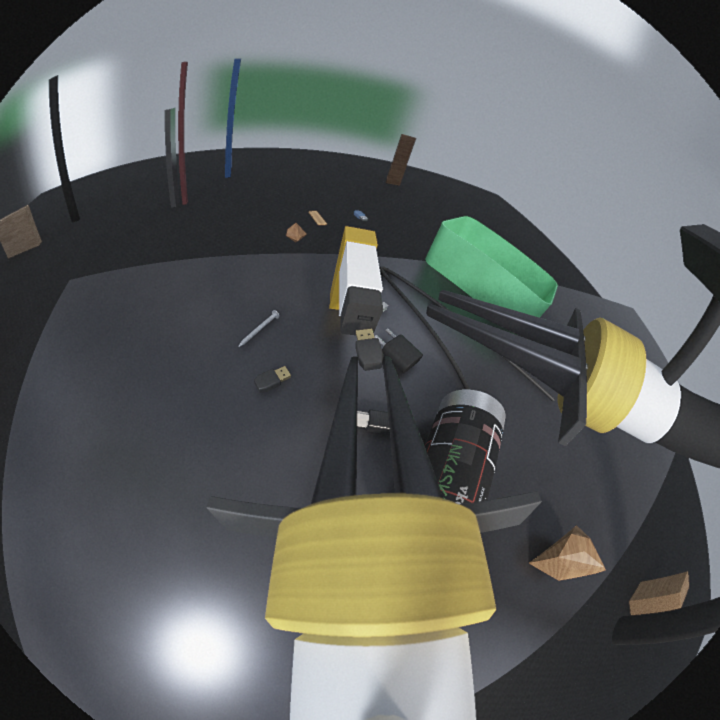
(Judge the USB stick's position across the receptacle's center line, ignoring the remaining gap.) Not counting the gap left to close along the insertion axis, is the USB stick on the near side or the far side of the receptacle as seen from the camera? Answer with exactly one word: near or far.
near

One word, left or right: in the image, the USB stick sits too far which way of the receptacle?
left

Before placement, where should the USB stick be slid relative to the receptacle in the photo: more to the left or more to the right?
It should be slid more to the right.

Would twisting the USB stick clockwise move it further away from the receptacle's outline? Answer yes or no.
No

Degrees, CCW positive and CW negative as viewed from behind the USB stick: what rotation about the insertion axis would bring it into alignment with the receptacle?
-14°

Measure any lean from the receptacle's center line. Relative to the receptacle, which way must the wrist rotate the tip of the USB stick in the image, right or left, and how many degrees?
Right, 7 degrees

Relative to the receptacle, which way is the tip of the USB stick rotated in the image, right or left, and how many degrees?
Left, 7 degrees

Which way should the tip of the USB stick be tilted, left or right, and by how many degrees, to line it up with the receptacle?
Right, 7 degrees

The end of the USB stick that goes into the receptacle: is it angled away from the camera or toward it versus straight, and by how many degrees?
Away from the camera, 4°

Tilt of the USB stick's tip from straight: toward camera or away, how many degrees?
Away, 4°
